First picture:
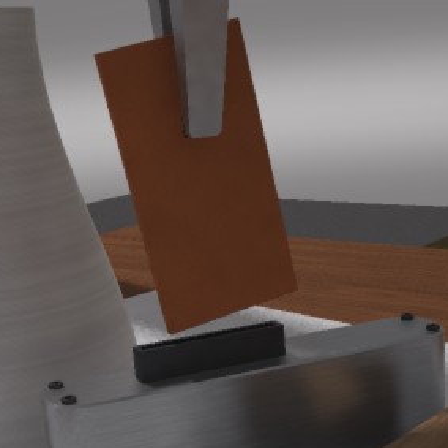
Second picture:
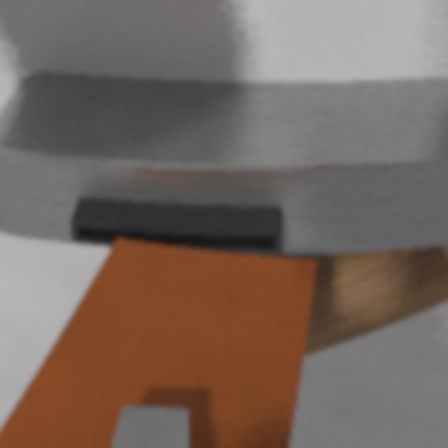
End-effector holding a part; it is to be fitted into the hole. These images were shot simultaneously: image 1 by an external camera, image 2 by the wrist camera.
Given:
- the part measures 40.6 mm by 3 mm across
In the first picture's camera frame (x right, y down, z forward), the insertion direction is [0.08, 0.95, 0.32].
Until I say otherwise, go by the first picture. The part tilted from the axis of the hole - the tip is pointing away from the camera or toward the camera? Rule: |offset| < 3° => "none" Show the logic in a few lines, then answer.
If it were straight, the part would be seen about 75° from end-on
It's seen about 75° from end-on
Its tail end leans 75 - 75 = 0°
Answer: none

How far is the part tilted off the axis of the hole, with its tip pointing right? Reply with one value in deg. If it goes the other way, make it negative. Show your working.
Tip at (234, 311)
50 mm back along its center line: (191, 136)
If it were straight, that would be at (221, 131)
The difference has a component of 29.7 px left
At about 3.72 px/mm, that's 29.7 / 3.72 = 8.0 mm
Its tail end leans asin(8.0 / 50) = 9° that way, so its tip points right
Answer: 9

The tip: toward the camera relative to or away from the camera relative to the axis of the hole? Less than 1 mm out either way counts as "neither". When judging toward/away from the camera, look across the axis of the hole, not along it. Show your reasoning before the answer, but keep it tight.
The first picture: tip at (234, 311), hole at (209, 335)
The second picture: tip at (214, 256), hole at (175, 240)
Let g be the gap along the axis, d the offset away from the first picture's camera, and s the offset to the right in the first picture
s ≈ 7.5 mm
In the first picture it looks 6.2 mm out along the axis: 0.96 g + 0.27 d = 6.2
In the second picture it looks 2.5 mm out along the axis: 0.63 g - 0.75 d + 0.2 s = 2.5
Solving: g = 5.5 mm, d = 3.3 mm
Answer: away
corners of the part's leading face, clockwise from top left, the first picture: (167, 333), (293, 289), (298, 290), (171, 335)
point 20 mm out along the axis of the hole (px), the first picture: (203, 266)
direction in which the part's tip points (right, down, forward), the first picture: [0.23, 0.92, 0.32]
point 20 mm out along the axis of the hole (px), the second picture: (166, 301)
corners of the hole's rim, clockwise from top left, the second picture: (77, 226), (275, 236), (275, 248), (78, 238)
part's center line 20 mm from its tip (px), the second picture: (193, 317)
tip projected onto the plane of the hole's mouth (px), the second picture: (215, 240)
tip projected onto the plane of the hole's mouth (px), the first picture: (235, 330)

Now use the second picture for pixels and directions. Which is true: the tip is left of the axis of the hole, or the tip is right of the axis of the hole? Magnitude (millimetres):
8.2 mm right

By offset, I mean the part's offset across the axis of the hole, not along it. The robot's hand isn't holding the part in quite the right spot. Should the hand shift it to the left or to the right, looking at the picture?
It should shift it to the left.
